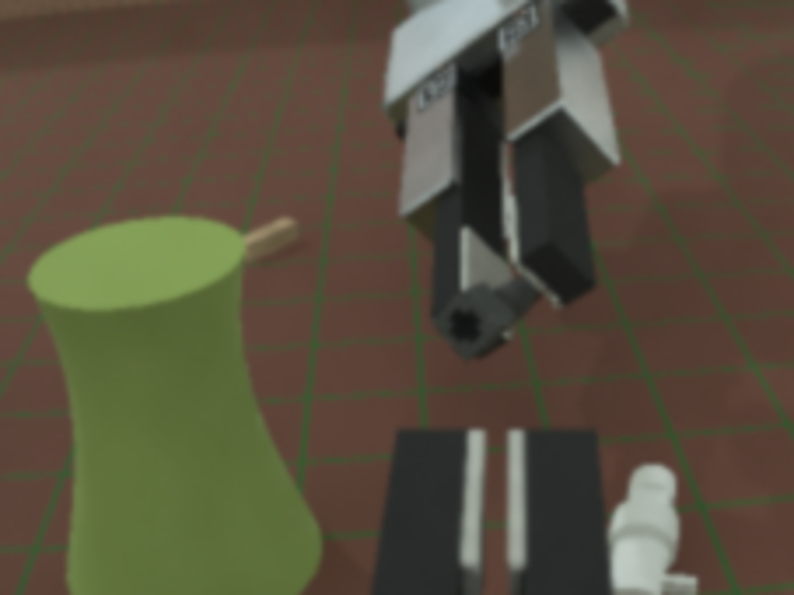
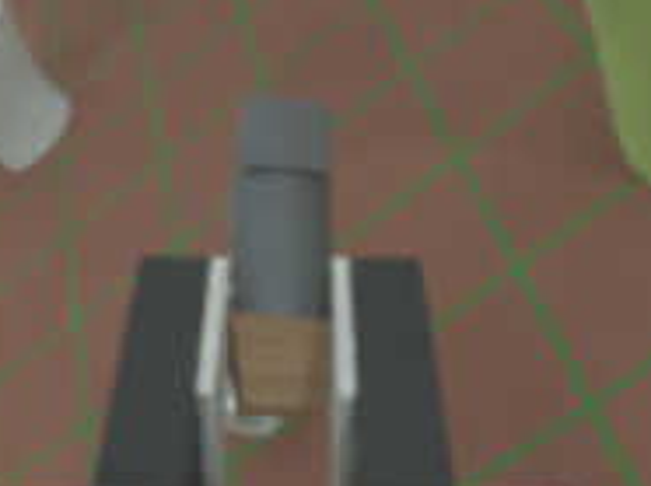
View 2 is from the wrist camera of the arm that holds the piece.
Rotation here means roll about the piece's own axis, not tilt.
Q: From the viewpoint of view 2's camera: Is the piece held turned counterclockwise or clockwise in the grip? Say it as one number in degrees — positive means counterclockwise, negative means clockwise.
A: -12

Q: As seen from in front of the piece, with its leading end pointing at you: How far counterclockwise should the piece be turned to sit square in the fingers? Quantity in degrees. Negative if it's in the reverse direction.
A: -12

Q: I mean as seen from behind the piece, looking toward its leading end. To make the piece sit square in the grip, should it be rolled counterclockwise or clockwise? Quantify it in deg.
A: counterclockwise, 12°

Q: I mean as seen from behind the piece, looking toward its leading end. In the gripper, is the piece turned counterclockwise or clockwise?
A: clockwise
